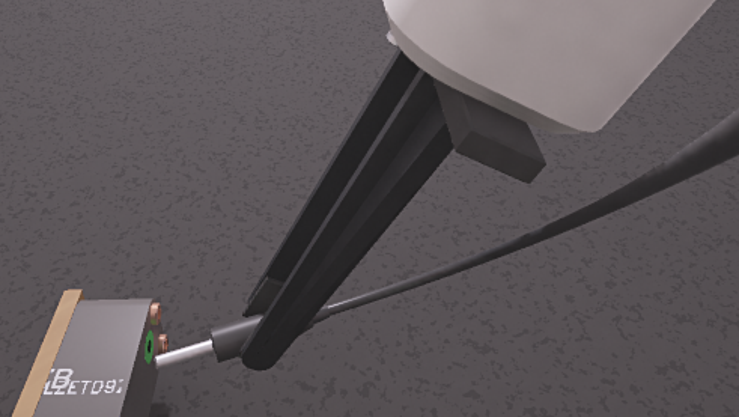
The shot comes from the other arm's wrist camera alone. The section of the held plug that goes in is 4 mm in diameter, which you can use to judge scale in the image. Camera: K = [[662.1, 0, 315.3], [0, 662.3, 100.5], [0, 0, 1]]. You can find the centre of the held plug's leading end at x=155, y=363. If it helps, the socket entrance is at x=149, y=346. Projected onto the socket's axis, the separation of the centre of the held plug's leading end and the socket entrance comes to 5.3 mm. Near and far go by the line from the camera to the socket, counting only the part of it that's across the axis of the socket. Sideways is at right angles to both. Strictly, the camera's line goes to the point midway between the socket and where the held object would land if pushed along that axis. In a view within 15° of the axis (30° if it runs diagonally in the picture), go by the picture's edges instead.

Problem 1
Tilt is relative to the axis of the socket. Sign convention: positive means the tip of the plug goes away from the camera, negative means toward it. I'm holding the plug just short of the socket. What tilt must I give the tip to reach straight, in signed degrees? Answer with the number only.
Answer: 10.8

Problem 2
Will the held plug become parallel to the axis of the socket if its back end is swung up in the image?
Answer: no

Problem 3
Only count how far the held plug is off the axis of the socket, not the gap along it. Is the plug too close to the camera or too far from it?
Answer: Too close

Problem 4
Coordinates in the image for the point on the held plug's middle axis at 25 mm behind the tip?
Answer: x=236, y=338

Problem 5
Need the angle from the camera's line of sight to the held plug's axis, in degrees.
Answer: 86.7°

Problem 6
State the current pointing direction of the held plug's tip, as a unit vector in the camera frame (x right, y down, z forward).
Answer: [-0.95, 0.21, -0.25]

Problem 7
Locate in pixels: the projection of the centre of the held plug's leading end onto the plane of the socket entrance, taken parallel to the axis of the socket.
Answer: x=137, y=364

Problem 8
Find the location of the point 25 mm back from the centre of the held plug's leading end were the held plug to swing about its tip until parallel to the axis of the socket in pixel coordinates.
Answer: x=238, y=361
